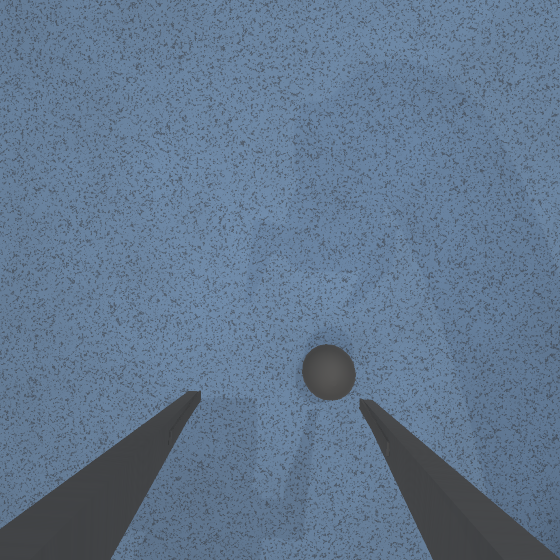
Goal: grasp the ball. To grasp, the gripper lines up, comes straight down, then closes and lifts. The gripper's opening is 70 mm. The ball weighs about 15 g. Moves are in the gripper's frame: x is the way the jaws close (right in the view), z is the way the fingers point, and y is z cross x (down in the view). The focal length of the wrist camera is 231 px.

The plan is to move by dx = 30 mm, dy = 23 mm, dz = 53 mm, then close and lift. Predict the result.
It slips out as the fingers close.
